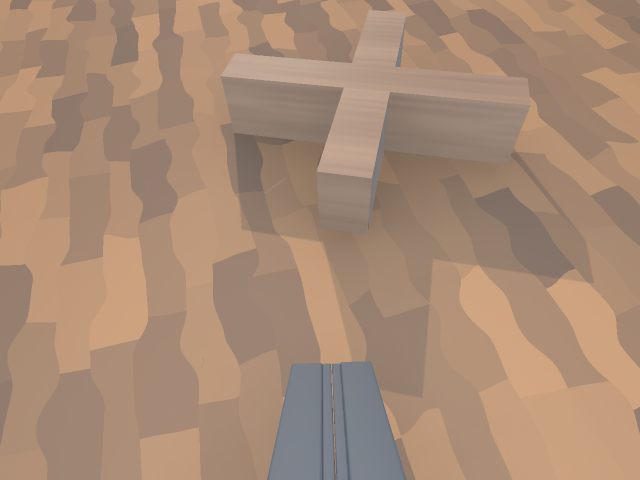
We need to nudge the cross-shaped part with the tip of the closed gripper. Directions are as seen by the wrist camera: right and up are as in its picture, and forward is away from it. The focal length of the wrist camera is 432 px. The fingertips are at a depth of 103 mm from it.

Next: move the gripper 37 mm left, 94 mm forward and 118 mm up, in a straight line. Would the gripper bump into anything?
Yes.

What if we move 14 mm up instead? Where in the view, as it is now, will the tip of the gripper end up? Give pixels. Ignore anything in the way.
(332, 324)

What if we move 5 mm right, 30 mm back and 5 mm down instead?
(367, 471)
